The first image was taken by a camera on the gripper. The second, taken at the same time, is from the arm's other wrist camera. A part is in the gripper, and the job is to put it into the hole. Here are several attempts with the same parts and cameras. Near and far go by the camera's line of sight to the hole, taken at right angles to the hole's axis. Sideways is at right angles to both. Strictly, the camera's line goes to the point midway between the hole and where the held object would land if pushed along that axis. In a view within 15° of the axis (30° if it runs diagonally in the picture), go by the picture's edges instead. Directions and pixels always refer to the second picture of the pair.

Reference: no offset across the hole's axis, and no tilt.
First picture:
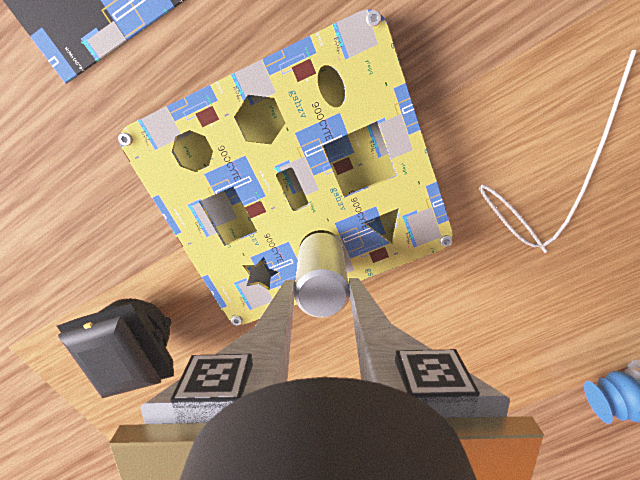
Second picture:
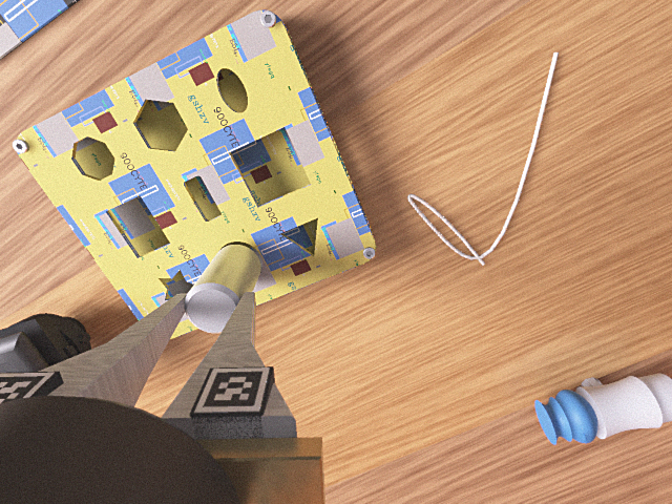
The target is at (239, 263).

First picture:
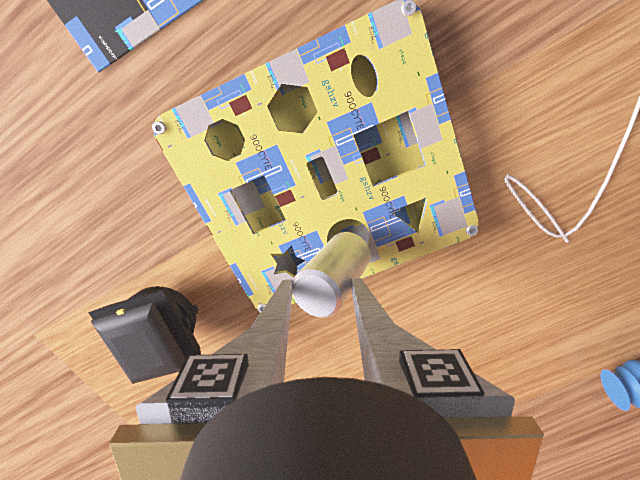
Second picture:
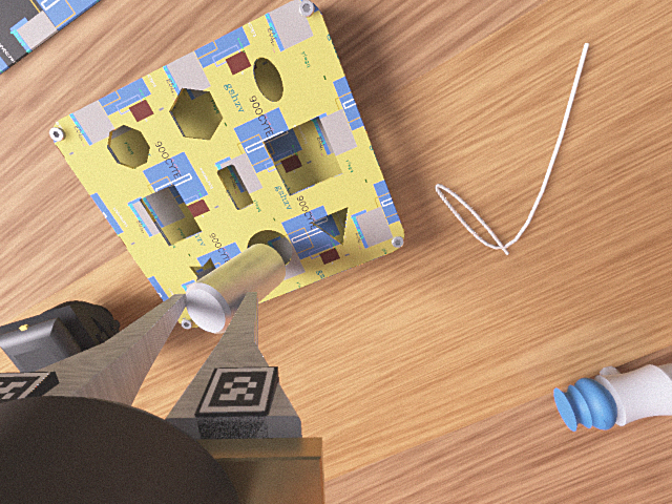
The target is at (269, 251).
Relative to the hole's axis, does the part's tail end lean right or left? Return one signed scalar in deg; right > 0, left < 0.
-21
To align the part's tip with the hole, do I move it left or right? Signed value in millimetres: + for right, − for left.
-1
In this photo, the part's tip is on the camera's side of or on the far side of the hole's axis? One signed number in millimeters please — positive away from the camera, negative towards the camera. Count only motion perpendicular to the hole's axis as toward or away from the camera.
3
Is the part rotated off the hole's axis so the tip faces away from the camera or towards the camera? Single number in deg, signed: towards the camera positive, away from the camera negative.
12
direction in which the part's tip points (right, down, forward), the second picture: [0.40, -0.38, 0.83]

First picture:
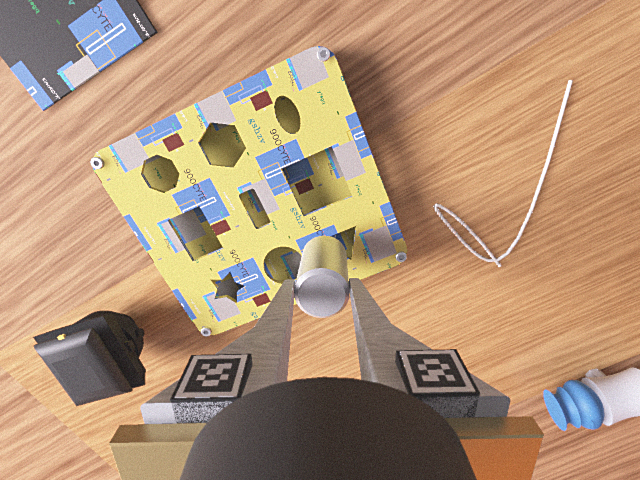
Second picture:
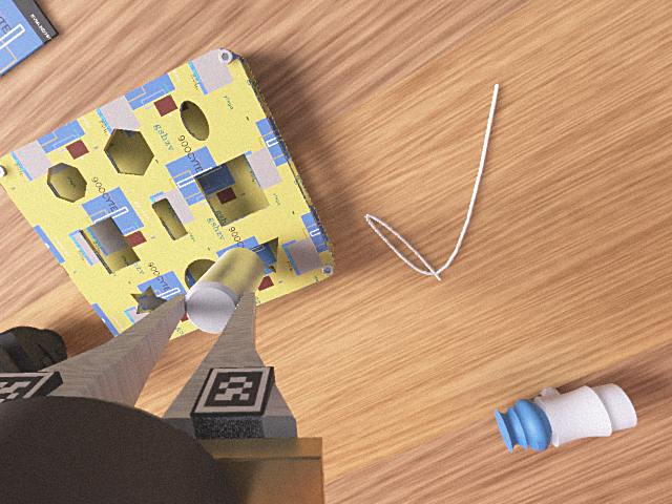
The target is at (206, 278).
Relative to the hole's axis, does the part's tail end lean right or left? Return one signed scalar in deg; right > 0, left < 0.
-3
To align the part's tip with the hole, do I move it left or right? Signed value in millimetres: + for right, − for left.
-25
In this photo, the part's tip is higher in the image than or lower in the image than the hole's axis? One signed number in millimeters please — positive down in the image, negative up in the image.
-12
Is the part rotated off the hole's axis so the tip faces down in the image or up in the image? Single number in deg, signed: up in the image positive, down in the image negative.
-2
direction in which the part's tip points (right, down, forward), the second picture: [0.04, -0.33, 0.94]
